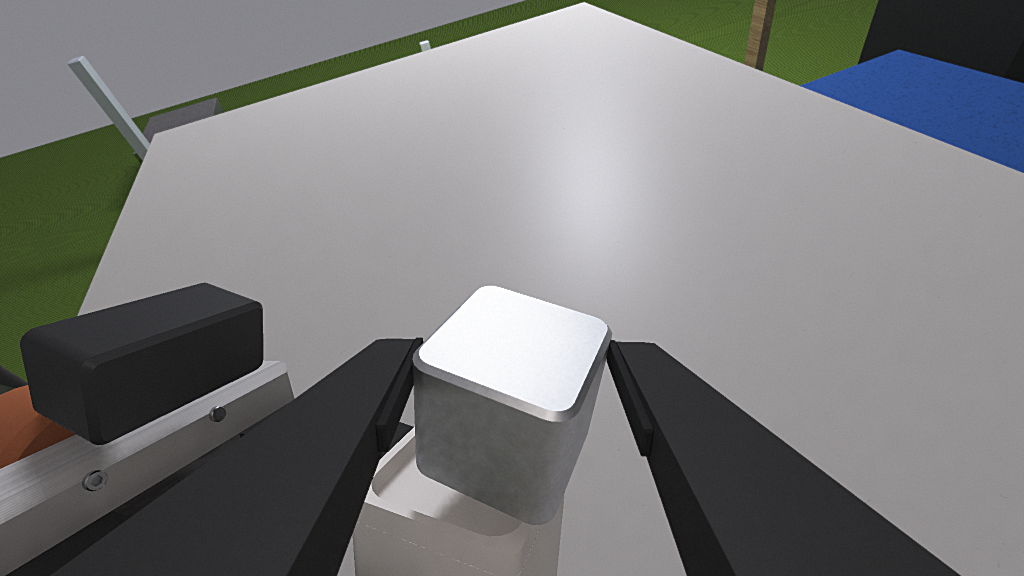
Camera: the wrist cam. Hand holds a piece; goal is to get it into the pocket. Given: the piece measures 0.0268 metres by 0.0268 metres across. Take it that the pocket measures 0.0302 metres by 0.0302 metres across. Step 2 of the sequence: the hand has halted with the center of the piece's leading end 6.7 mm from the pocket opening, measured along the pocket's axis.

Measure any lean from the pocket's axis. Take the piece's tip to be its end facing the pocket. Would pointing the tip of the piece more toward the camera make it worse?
No
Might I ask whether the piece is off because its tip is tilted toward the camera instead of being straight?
No
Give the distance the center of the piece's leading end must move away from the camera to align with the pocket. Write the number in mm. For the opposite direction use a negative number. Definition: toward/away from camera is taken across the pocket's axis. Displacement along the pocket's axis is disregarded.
2.8
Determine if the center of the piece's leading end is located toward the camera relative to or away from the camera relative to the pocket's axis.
toward
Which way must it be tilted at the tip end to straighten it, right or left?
right
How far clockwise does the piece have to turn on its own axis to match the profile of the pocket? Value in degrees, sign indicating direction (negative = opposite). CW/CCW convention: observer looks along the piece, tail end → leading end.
-1
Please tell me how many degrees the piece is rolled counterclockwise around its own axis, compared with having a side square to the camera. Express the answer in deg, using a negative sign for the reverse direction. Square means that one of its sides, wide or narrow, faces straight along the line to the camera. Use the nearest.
-19
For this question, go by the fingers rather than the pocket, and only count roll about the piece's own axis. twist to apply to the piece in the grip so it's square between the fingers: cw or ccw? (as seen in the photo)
ccw
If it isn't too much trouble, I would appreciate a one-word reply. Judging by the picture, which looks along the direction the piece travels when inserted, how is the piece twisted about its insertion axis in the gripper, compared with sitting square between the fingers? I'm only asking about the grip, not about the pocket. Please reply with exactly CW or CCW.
CW
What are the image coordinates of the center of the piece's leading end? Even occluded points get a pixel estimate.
[506, 445]
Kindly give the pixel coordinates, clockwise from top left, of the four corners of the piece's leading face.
[478, 383], [586, 425], [544, 529], [415, 469]
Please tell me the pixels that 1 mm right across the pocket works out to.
5.0
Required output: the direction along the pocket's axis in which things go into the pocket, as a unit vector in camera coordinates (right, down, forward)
[-0.05, 0.95, 0.30]
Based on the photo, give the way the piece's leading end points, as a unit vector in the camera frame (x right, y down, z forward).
[-0.08, 0.84, 0.54]
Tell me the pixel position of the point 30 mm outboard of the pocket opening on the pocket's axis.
[472, 326]
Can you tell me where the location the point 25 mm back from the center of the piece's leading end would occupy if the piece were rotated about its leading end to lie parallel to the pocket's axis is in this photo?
[512, 324]
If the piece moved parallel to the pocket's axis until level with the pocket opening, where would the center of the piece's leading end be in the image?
[504, 474]
